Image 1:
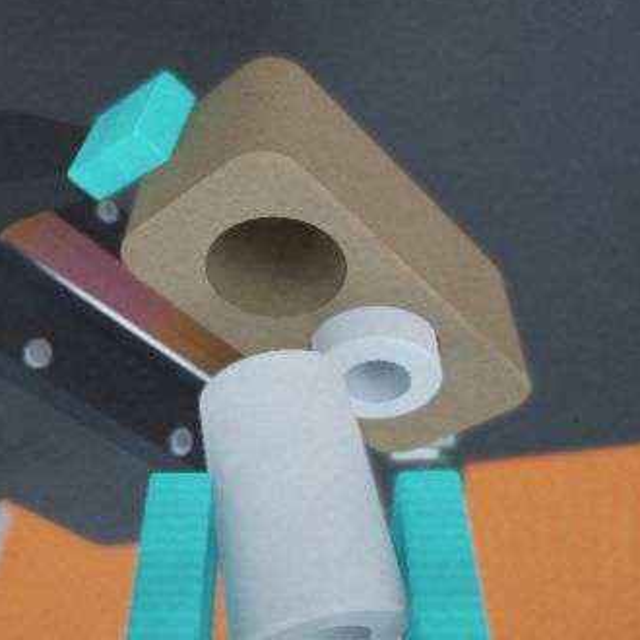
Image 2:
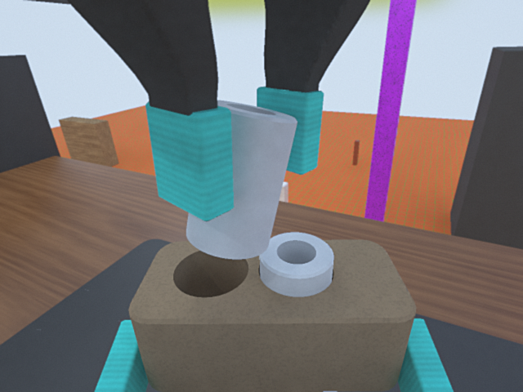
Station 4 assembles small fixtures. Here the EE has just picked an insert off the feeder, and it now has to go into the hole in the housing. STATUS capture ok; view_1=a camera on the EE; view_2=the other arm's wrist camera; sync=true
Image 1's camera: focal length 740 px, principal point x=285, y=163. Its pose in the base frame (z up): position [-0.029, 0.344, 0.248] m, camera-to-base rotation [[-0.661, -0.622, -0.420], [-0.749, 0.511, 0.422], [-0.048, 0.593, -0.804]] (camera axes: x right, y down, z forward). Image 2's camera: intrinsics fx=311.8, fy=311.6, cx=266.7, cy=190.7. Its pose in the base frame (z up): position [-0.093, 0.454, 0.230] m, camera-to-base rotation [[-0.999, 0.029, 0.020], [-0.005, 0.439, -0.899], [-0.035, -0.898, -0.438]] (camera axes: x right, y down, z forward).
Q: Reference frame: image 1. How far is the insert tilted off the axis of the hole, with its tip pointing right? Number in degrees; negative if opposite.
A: -13

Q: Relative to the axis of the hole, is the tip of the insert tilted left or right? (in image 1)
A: left

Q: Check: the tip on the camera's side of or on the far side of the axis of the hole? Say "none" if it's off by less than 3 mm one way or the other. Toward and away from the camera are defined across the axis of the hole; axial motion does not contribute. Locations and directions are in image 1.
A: far side

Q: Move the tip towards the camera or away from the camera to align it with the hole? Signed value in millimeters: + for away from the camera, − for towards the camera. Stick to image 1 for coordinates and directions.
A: -8

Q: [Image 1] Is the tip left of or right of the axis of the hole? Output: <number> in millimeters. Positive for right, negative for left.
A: 0

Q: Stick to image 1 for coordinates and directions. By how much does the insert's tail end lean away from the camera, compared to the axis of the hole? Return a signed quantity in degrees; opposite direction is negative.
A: 5

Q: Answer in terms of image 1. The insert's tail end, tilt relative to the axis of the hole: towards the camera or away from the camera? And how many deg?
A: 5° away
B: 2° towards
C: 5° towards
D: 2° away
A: A
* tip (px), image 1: x=272, y=392
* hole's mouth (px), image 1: x=275, y=270
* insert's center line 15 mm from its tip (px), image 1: x=298, y=517
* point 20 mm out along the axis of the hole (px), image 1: x=268, y=402
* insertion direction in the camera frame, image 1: [0.03, -0.60, 0.80]
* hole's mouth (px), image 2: x=211, y=270
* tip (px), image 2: x=228, y=235
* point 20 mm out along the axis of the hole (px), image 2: x=203, y=198
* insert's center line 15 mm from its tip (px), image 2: x=240, y=170
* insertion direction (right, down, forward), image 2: [0.01, 0.90, 0.44]
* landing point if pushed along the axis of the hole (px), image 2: x=232, y=283
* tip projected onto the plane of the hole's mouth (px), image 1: x=276, y=309

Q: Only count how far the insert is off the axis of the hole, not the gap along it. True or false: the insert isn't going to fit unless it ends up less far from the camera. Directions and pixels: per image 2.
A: False

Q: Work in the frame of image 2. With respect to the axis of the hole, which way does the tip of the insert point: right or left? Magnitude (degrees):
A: 13° left

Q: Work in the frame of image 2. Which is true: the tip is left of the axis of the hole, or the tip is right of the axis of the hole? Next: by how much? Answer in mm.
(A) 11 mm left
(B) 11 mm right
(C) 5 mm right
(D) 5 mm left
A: C

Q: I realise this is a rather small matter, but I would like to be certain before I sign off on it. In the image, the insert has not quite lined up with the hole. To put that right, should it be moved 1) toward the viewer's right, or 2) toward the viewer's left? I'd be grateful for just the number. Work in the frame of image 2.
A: 2
